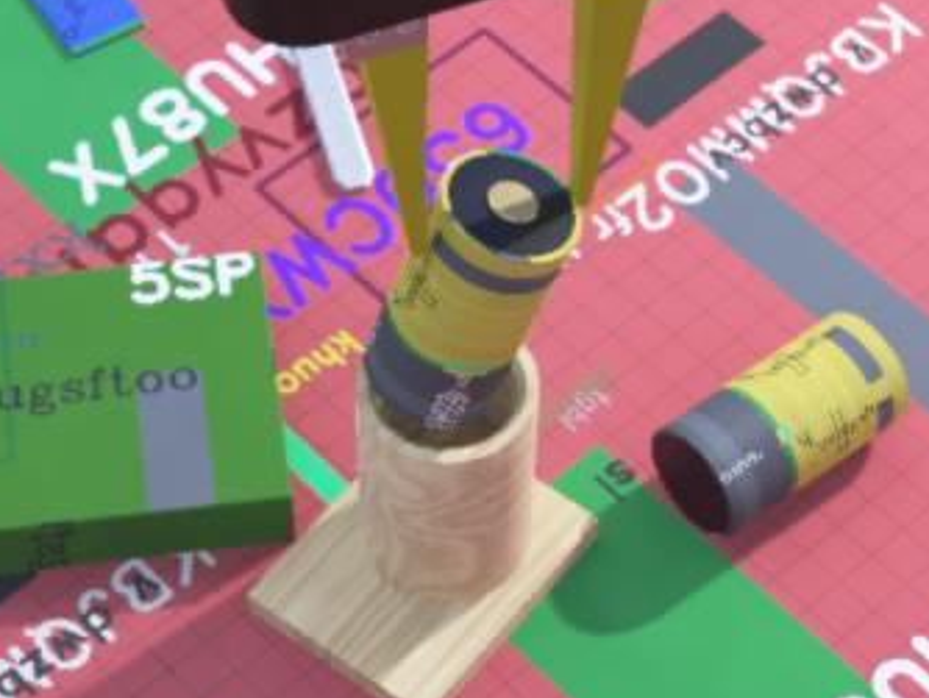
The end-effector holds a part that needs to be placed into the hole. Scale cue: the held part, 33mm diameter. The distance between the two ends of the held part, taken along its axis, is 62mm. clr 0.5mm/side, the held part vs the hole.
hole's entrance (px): (447, 385)
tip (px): (429, 372)
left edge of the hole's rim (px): (376, 385)
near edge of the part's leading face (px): (430, 427)
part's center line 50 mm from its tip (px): (496, 236)
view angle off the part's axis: 43 degrees
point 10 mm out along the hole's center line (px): (447, 361)
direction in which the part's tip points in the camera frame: [-0.30, 0.56, 0.77]
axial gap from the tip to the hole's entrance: 5 mm
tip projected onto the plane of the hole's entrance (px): (429, 384)

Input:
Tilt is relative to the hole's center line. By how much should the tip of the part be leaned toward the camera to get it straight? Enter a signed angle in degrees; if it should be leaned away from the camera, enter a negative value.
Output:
-4°

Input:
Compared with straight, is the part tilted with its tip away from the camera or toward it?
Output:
It's tilted with its tip toward the camera.

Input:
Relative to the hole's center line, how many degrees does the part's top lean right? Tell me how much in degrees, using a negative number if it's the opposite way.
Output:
+17

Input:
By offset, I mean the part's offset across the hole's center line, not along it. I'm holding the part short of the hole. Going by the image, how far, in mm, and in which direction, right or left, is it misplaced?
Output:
4 mm, left

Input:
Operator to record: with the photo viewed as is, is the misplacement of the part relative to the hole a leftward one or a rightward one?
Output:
Leftward

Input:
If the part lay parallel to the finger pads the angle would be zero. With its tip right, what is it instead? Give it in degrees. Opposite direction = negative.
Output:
-19
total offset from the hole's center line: 4 mm
